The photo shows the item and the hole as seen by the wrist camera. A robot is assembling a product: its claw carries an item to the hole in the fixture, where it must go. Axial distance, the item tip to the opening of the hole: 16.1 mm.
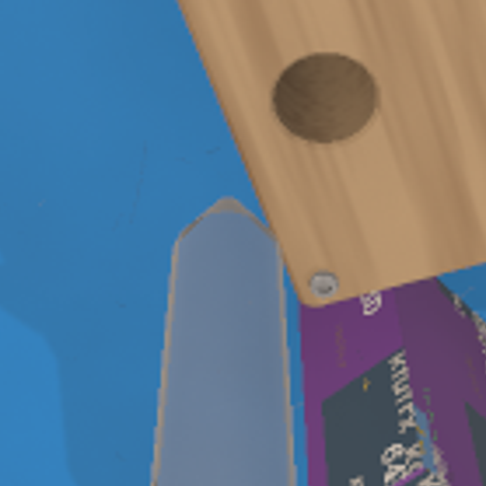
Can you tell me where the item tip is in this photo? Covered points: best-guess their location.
(228, 207)
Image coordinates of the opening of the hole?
(325, 101)
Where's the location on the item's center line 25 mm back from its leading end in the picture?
(226, 307)
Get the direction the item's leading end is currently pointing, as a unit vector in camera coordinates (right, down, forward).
[0.01, -0.37, 0.93]
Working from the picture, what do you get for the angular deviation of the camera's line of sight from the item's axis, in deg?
31.0
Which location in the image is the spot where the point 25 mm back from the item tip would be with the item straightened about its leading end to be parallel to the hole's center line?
(225, 318)
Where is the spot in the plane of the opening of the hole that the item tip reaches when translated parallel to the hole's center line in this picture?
(229, 149)
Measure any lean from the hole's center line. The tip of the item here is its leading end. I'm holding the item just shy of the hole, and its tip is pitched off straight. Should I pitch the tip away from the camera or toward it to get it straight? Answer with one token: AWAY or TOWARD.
TOWARD
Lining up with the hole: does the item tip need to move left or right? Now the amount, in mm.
15.7 mm right
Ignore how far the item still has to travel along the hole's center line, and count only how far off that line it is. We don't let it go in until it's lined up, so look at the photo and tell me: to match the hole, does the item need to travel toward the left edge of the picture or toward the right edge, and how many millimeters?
Toward the right edge, 15.7 mm
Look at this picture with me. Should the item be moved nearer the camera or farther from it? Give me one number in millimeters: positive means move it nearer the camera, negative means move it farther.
+8.4 mm
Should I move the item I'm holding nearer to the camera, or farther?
I should move it nearer.
